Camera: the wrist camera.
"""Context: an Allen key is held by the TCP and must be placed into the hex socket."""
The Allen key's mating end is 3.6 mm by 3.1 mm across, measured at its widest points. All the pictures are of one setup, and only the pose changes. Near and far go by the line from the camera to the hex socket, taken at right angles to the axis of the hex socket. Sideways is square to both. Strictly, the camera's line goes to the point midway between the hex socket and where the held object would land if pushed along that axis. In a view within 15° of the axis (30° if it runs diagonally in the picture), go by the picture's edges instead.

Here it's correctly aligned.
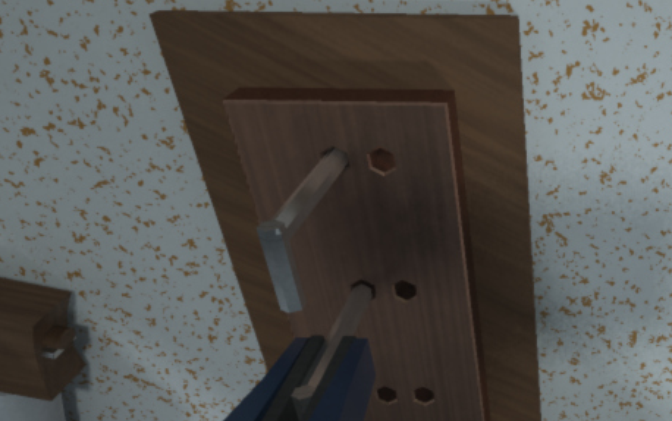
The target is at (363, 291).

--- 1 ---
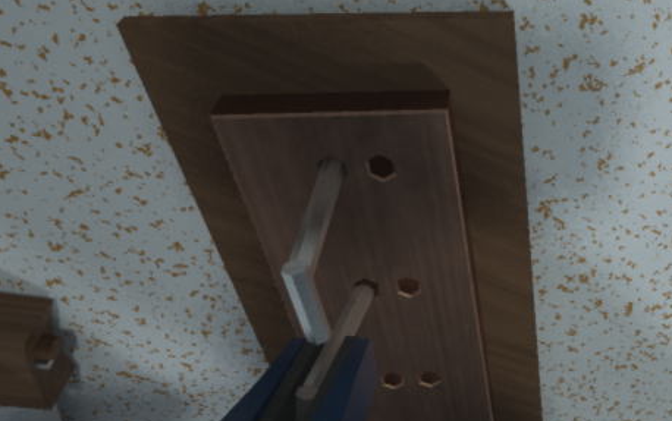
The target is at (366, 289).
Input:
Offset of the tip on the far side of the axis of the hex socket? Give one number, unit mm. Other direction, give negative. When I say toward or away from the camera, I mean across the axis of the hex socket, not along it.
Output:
0.3
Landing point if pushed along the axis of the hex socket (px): (365, 290)

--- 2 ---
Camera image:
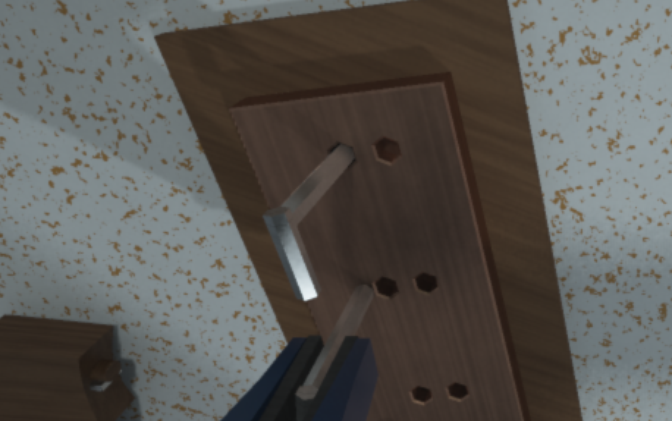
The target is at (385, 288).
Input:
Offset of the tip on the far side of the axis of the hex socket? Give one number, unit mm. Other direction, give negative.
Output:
2.5
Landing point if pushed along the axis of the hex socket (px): (365, 290)

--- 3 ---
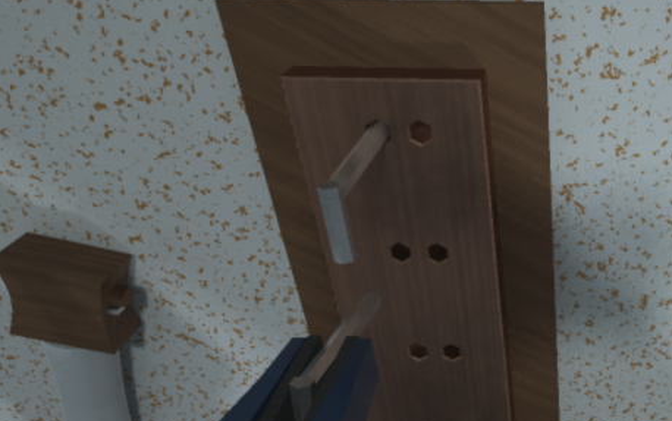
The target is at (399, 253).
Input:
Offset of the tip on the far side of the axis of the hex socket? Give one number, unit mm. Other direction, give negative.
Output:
1.2
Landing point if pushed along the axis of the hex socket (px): (394, 256)

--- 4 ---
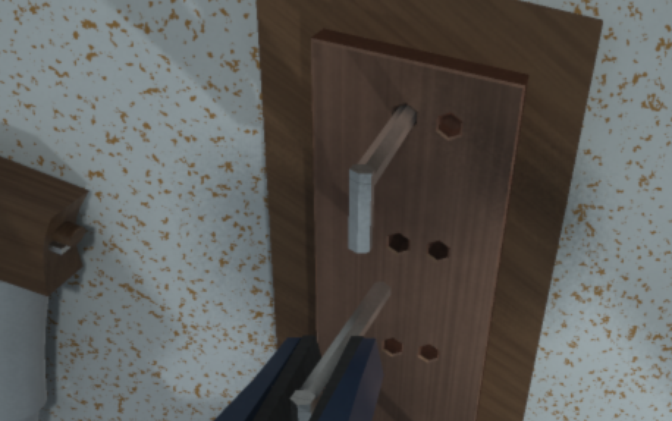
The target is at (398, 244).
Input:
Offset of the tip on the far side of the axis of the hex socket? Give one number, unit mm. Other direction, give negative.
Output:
3.5
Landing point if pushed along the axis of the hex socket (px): (396, 260)

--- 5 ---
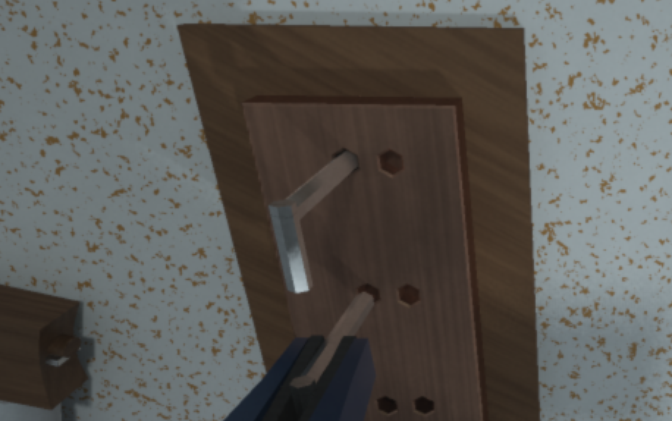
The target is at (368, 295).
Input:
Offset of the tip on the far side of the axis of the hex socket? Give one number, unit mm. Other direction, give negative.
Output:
0.0
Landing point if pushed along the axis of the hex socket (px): (368, 295)

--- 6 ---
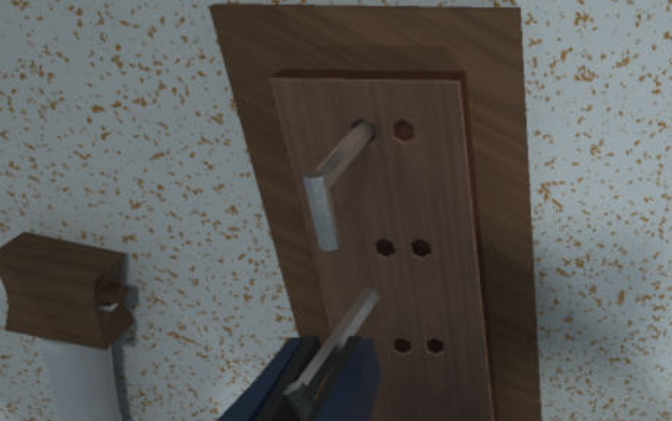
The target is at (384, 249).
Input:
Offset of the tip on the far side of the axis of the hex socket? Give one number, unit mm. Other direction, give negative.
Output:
-3.4
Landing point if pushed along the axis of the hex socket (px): (399, 241)

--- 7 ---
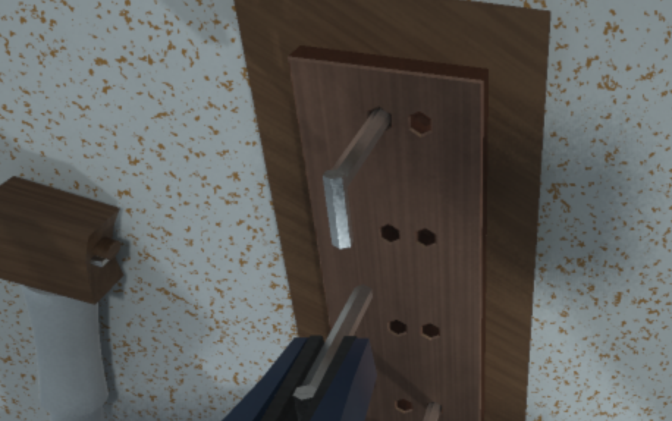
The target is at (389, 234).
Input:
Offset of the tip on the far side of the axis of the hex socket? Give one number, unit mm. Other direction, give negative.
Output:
-2.3
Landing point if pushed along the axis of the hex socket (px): (395, 227)
